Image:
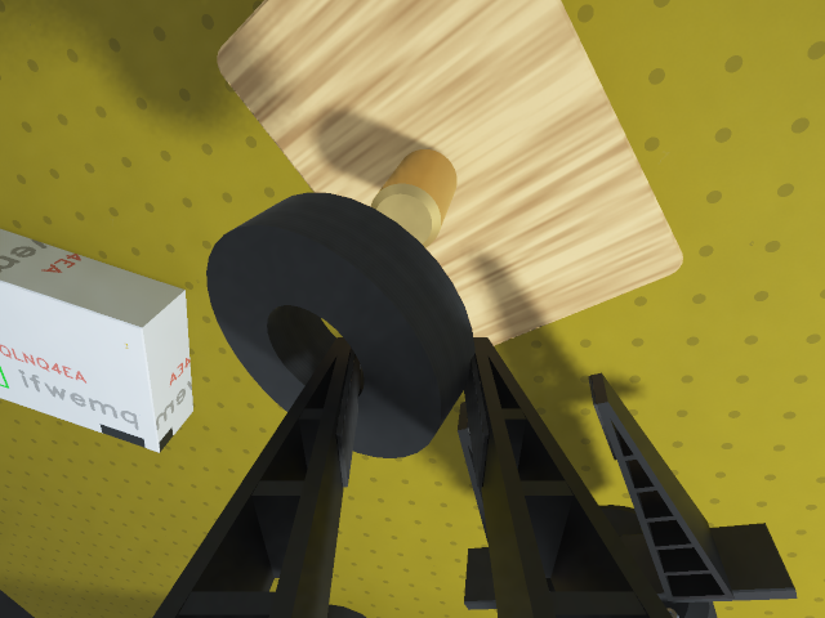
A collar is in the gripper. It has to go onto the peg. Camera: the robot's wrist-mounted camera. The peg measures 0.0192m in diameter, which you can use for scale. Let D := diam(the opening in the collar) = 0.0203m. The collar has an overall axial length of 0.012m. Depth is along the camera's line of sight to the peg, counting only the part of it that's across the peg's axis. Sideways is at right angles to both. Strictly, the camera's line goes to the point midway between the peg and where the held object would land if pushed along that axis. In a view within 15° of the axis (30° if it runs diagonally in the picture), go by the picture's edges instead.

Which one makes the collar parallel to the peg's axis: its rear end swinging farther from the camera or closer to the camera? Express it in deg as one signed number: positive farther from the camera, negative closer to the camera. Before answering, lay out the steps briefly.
If it were straight, the collar would be seen about 40° from end-on
It's seen about 53° from end-on
Its rear end leans 53 - 40 = 13° farther from the camera, so its leading end points closer to the camera
So: -13
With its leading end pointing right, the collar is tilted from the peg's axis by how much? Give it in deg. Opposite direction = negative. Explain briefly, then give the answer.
Leading end at (356, 314)
10 mm back along its center line: (322, 347)
If it were straight, that would be at (338, 348)
The difference has a component of 14.1 px left
At about 5.94 px/mm, that's 14.1 / 5.94 = 2.4 mm
Its rear end leans asin(2.4 / 10) = 14° that way, so its leading end points right
So: 14
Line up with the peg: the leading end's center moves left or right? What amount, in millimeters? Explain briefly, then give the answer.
Leading end at (356, 314), peg at (403, 222)
Gap along the axis ≈ 42.6 mm
Pushed straight on, it lands at (407, 220)
Its miss has a component of 2.9 px right
Scale that way ≈ 3.91 px/mm
Offset = 2.9 / 3.91 = 0.7 mm
So: 0.7 mm left
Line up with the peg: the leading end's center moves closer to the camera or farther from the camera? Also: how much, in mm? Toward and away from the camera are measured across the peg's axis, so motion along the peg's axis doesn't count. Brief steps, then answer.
Leading end at (356, 314), peg at (403, 222)
Gap along the axis ≈ 42.6 mm
Pushed straight on, it lands at (407, 220)
Its miss has a component of 3.4 px closer to the camera
Scale that way ≈ 3.49 px/mm
Offset = 3.4 / 3.49 = 1.0 mm
So: 1.0 mm farther
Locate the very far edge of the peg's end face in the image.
(390, 244)
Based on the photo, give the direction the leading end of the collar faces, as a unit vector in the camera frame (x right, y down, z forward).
[0.50, -0.55, 0.67]
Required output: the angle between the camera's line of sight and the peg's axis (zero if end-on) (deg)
28
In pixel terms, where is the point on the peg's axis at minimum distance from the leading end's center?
(351, 316)
